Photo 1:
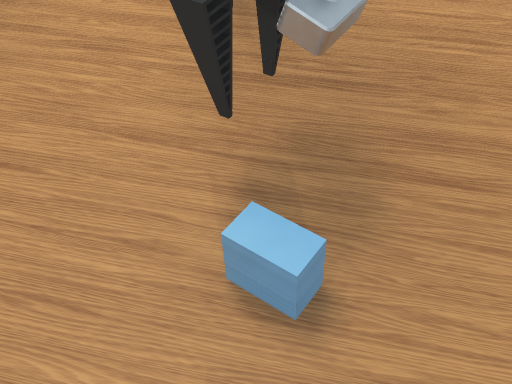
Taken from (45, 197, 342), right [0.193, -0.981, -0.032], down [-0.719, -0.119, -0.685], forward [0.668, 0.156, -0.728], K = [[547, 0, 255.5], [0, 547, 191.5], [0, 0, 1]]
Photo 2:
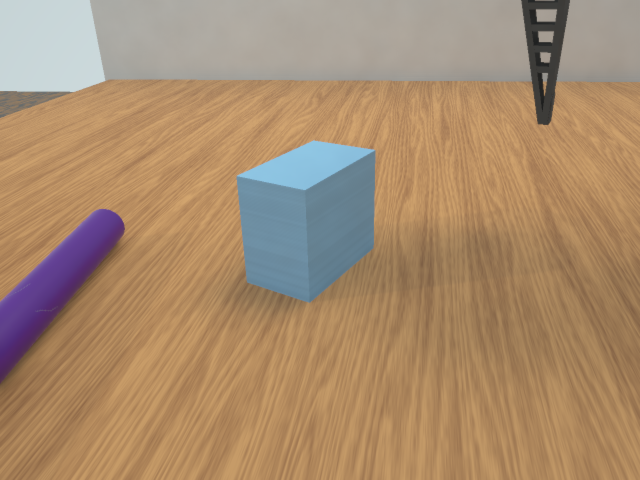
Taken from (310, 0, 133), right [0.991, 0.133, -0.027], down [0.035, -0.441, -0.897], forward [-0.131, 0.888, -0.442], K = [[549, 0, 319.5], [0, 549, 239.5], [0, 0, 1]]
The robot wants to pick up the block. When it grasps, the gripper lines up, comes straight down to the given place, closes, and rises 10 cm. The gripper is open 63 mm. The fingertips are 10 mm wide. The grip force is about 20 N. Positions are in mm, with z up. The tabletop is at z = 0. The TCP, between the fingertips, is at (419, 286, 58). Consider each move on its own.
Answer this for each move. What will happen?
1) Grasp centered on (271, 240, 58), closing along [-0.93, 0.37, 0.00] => The fingers miss it, and close on air.
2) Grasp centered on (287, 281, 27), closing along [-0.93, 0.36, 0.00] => The fingers miss it, and close on air.
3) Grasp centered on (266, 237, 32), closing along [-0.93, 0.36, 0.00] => It's held firmly, and lifts cleanly.
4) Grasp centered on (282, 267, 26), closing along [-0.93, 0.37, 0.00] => It's held firmly, and lifts cleanly.
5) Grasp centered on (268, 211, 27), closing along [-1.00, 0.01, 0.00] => It slips out as the fingers close.
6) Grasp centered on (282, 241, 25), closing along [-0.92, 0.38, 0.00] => It's held firmly, and lifts cleanly.
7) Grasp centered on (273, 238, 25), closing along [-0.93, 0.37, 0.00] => It's held firmly, and lifts cleanly.
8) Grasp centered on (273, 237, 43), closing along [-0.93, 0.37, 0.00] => It's held firmly, and lifts cleanly.
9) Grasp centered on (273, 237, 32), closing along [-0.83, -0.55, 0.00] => A finger hits the block on the way in.
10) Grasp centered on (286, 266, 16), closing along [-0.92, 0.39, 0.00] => It's held firmly, and lifts cleanly.
